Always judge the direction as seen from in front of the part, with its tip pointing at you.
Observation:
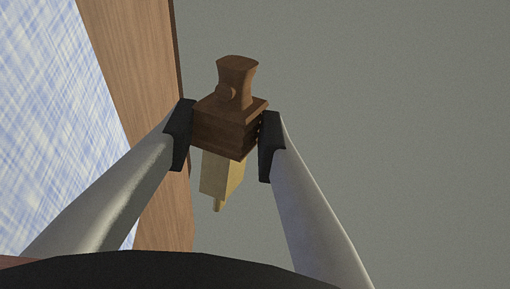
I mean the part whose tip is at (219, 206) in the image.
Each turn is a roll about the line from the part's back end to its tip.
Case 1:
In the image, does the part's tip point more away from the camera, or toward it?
Away
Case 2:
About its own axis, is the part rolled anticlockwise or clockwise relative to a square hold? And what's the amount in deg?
Anticlockwise, 22°
